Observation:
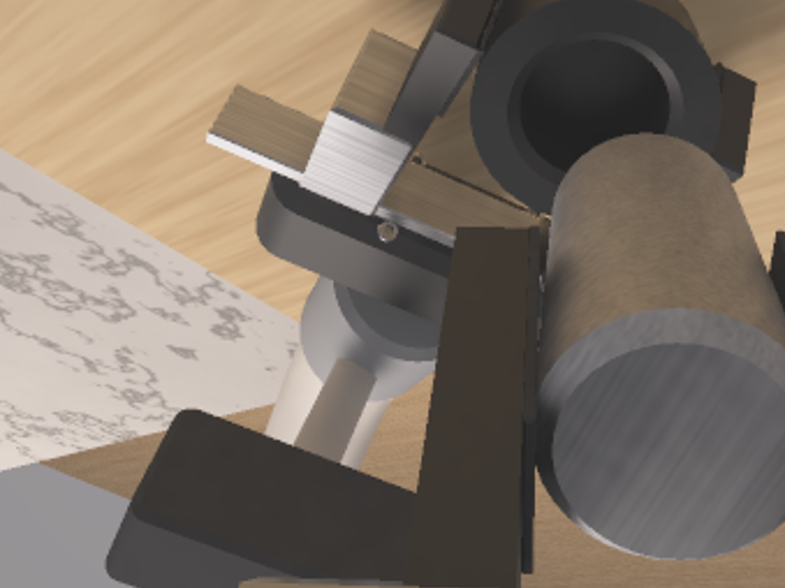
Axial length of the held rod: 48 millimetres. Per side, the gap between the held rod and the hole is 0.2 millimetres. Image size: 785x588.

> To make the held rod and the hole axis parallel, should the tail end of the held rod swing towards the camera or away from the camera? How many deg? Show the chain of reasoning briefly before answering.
If it were straight, the held rod would be seen about 32° from end-on
It's seen about 24° from end-on
Its tail end leans 32 - 24 = 8° towards the camera, so its tip points away from the camera
Final answer: Away, 8 degrees
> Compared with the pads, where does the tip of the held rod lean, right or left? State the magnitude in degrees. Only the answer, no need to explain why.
Right, 3 degrees
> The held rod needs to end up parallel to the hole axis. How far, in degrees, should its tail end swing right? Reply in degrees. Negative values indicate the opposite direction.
1
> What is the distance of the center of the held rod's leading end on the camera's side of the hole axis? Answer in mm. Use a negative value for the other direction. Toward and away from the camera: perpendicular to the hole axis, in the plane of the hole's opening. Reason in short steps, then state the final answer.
Tip at [644, 215], hole at [595, 115]
Gap along the axis ≈ 29.9 mm
Pushed straight in, it lands at [627, 121]
Its miss has a component of 10.0 px away from the camera
Scale that way ≈ 5.41 px/mm
Offset = 10.0 / 5.41 = 1.8 mm
Final answer: -1.8
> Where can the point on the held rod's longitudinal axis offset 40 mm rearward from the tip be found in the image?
[670, 396]
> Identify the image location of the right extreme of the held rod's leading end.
[722, 206]
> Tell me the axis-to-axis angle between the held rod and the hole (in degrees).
8 degrees
